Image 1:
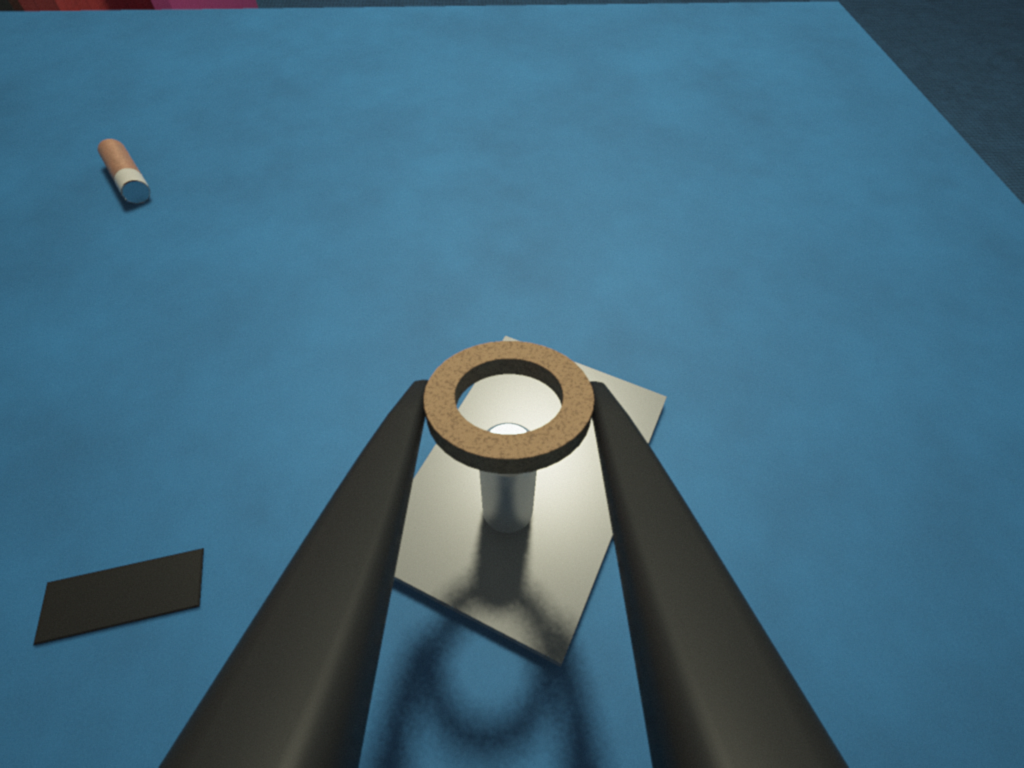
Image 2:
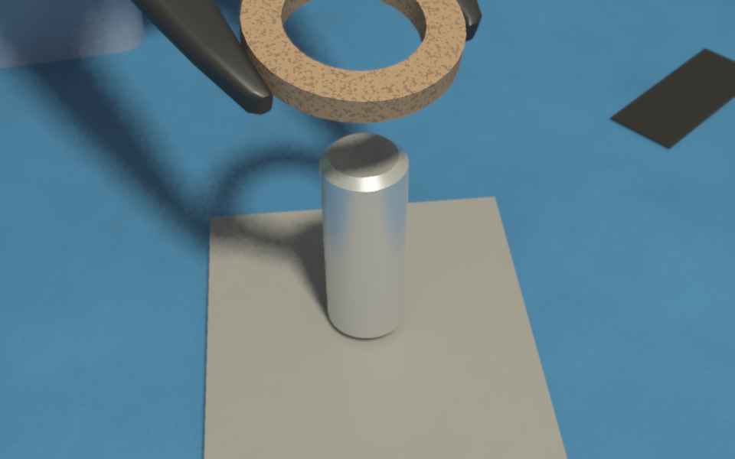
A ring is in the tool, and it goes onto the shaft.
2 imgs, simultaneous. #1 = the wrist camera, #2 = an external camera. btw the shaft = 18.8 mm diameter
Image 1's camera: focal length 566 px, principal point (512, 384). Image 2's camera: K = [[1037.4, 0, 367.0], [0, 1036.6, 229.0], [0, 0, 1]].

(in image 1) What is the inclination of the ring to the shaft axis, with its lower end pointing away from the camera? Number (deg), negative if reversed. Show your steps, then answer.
Lower end at (508, 409)
10 mm back along its center line: (508, 381)
If it were straight, that would be at (509, 387)
The difference has a component of 6.8 px away from the camera
At about 3.3 px/mm, that's 6.8 / 3.3 = 2.1 mm
Its rear end leans asin(2.1 / 10) = 12° that way, so its lower end points toward the camera
=> -12
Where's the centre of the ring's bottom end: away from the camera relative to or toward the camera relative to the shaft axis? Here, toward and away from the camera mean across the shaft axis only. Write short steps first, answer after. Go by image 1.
Image 1: lower end at (508, 409), shaft at (508, 445)
Image 2: lower end at (351, 42), shaft at (363, 154)
Let g be the gap along the axis, d the offset away from image 1's camera, and s the offset to the right in image 1
s ≈ 0.1 mm
In image 1 it looks 9.3 mm out along the axis: 0.49 g + 0.87 d = 9.3
In image 2 it looks 21.8 mm out along the axis: 0.78 g - 0.55 d - 0.31 s = 21.8
Solving: g = 25.4 mm, d = -3.6 mm
=> toward
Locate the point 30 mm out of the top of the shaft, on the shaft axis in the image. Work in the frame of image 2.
(361, 30)
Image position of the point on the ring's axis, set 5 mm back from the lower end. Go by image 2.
(353, 22)
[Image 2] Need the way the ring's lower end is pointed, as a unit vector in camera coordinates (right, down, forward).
[-0.10, 0.60, 0.80]
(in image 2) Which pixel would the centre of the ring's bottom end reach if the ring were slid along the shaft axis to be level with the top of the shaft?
(354, 145)
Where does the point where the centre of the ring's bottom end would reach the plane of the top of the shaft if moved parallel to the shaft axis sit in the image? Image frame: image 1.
(508, 456)
